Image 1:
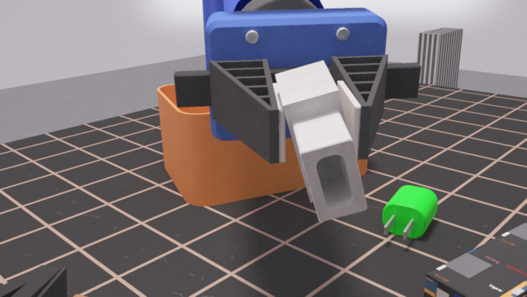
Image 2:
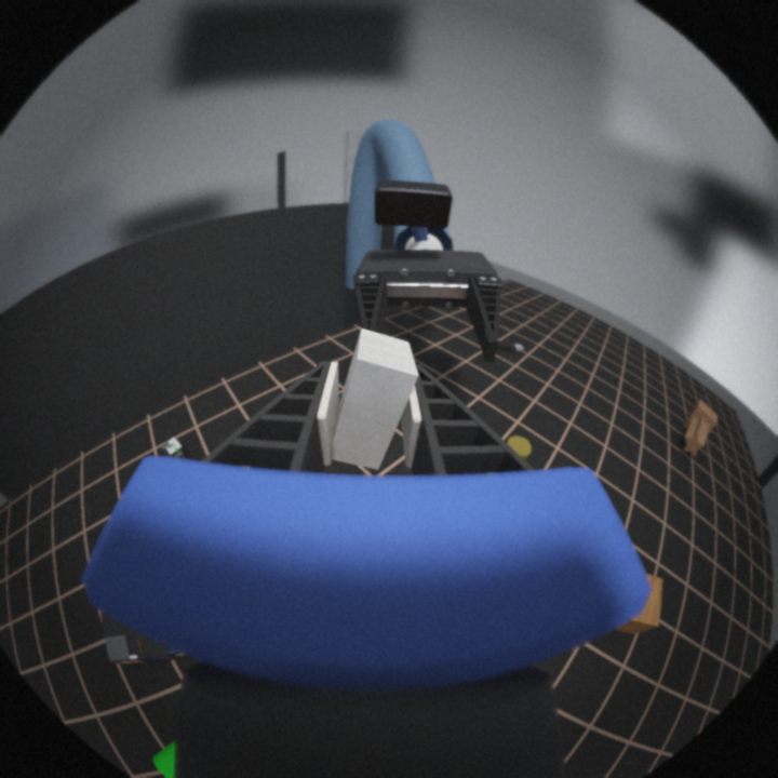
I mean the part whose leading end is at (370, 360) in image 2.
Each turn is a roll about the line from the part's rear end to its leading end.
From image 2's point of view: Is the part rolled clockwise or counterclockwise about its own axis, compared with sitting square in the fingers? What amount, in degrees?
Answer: 14.9° clockwise

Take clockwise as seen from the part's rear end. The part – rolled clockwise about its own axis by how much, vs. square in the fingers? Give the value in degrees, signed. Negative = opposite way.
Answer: 14.9

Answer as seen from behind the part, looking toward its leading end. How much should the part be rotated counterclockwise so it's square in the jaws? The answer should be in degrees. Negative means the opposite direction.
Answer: 14.9

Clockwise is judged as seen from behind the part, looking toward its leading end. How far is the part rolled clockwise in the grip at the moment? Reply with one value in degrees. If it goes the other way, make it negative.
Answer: 14.9
